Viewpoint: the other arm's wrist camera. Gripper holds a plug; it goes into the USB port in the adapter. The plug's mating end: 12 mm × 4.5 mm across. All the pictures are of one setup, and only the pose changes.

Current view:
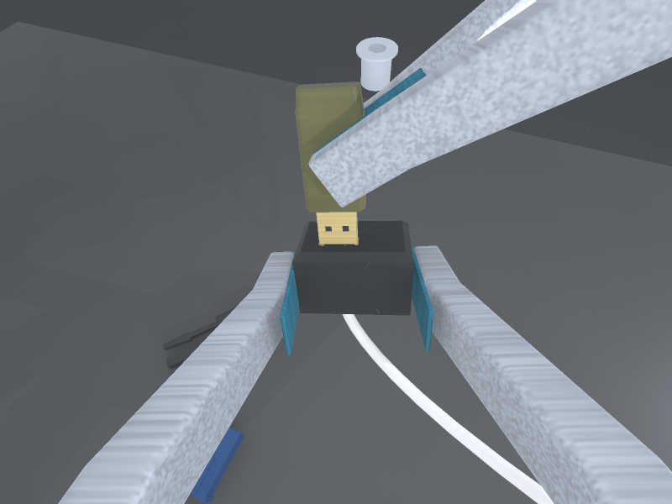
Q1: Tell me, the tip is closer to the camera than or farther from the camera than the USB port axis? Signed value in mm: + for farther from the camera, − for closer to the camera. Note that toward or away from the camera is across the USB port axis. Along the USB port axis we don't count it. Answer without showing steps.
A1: 0.0
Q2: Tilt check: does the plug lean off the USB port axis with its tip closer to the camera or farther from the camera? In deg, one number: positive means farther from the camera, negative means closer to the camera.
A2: 0.0
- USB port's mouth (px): (338, 241)
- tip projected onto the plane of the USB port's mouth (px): (338, 241)

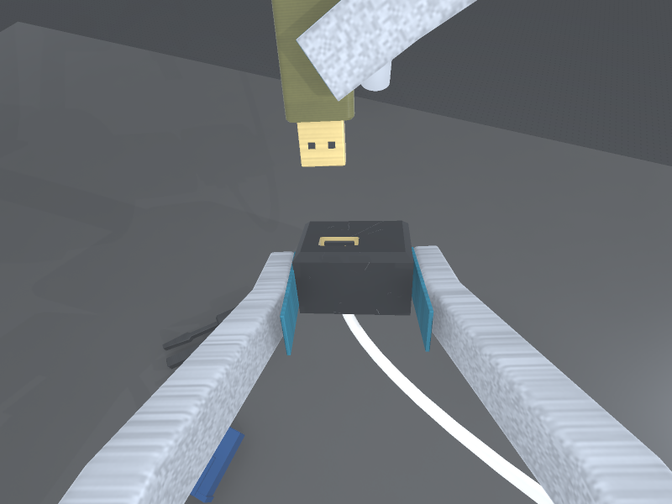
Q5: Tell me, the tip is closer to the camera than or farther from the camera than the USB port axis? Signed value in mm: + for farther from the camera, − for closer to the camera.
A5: -1.5
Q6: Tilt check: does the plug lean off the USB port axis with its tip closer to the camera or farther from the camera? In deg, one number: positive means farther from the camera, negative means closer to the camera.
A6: -2.3
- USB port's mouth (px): (338, 241)
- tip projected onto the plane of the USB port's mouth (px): (330, 244)

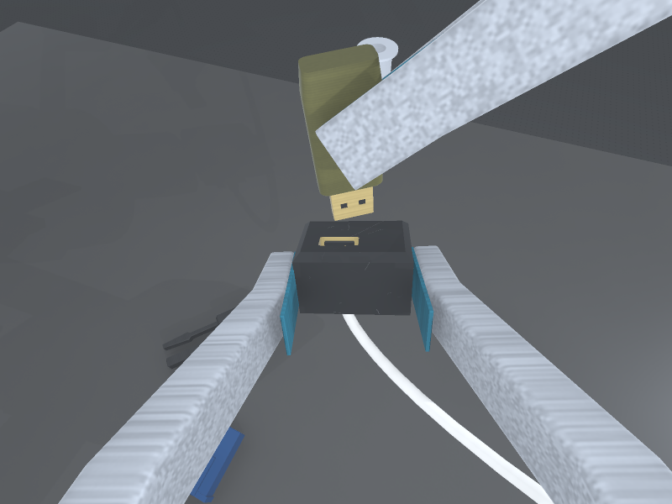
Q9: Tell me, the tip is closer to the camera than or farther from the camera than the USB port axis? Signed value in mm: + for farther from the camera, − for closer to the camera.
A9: -0.6
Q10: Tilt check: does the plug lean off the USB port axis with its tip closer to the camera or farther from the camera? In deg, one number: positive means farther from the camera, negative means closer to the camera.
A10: 20.4
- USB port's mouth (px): (338, 241)
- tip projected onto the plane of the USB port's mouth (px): (353, 241)

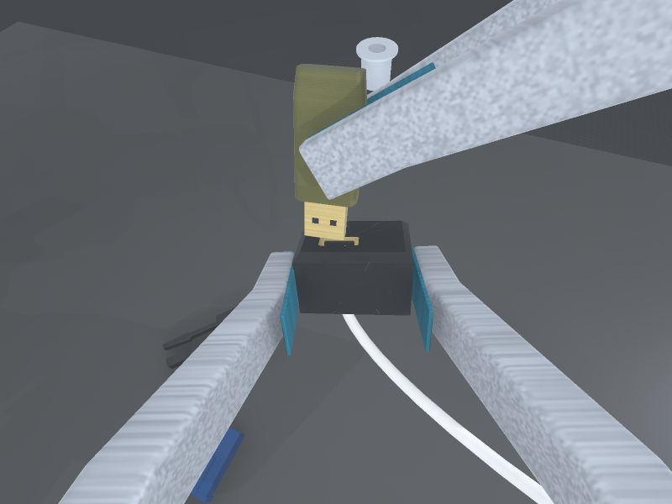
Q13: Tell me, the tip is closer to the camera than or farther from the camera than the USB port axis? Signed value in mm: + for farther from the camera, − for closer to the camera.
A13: -3.6
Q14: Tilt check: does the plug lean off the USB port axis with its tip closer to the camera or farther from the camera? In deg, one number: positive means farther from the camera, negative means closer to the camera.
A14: 1.0
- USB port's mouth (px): (338, 241)
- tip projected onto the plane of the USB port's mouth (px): (326, 248)

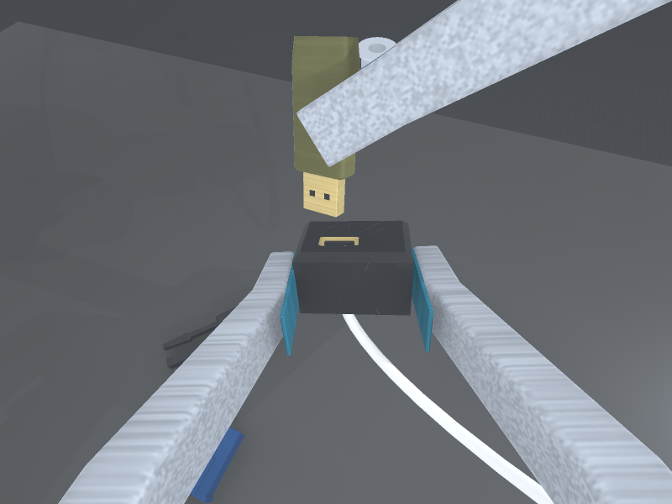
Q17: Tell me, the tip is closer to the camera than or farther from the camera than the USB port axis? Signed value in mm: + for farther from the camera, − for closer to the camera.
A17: 0.8
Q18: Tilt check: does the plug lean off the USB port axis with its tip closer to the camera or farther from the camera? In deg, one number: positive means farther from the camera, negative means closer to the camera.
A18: -4.1
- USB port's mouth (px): (338, 241)
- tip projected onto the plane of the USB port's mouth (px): (326, 240)

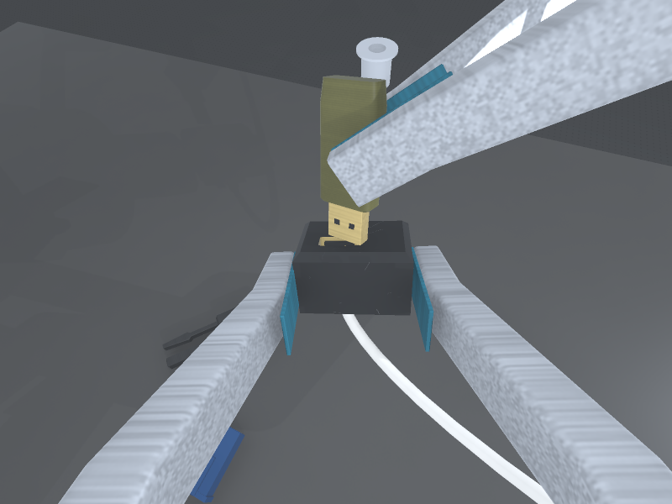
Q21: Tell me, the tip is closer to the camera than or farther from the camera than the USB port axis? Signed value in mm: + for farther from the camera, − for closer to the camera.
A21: -0.4
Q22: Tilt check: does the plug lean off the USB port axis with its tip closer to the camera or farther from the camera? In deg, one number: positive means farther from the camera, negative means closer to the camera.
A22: -2.0
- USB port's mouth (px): (338, 241)
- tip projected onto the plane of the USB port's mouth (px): (347, 241)

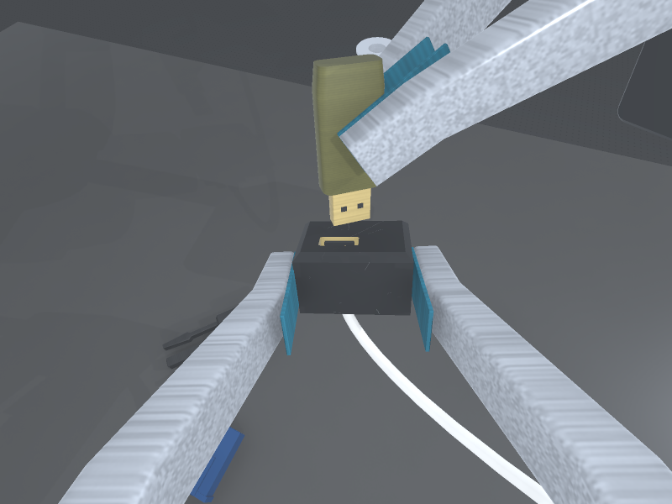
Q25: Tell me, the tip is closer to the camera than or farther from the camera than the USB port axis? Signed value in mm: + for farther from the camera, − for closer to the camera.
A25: 3.2
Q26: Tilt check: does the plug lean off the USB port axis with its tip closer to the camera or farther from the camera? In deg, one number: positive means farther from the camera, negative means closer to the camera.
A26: 7.2
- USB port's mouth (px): (338, 241)
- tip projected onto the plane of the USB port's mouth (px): (350, 235)

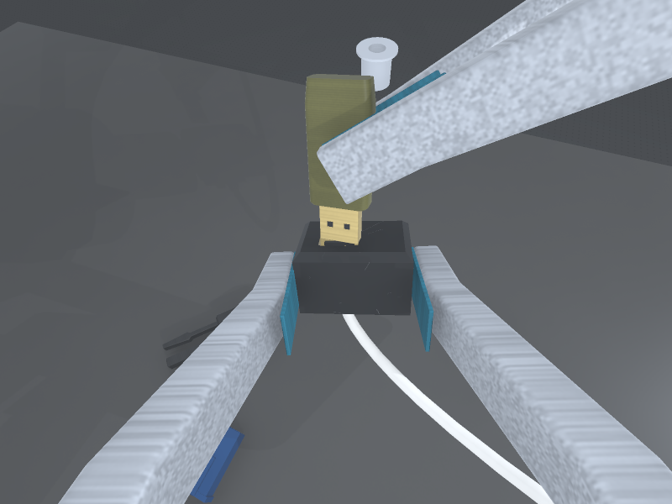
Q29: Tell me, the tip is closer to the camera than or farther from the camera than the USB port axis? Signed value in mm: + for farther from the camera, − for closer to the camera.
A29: -1.9
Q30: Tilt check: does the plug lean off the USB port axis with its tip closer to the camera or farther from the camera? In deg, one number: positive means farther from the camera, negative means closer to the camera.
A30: 0.2
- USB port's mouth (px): (338, 241)
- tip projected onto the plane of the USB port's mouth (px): (341, 244)
